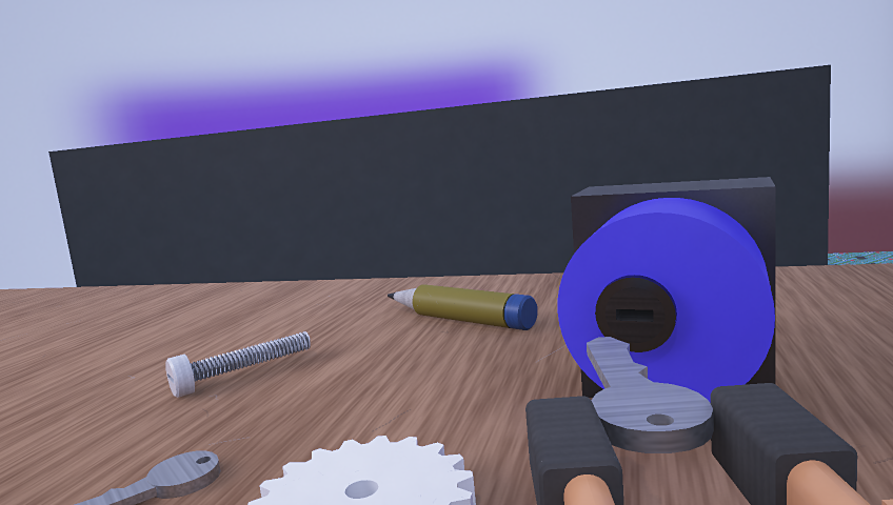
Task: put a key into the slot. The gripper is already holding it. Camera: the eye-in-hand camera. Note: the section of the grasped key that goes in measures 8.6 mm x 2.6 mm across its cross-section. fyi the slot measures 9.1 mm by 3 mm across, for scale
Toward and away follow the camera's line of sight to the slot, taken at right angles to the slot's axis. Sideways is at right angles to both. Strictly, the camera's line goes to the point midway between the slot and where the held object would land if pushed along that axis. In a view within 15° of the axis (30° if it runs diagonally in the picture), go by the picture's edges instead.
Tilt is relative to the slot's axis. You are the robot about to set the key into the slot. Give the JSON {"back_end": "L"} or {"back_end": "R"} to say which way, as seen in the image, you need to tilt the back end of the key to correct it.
{"back_end": "L"}

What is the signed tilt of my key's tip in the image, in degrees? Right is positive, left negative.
-19°

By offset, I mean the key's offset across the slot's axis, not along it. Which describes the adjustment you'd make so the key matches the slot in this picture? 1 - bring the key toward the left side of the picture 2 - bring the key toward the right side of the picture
2

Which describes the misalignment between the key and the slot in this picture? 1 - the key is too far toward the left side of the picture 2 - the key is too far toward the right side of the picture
1

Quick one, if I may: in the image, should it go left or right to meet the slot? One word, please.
right

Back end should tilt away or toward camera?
away
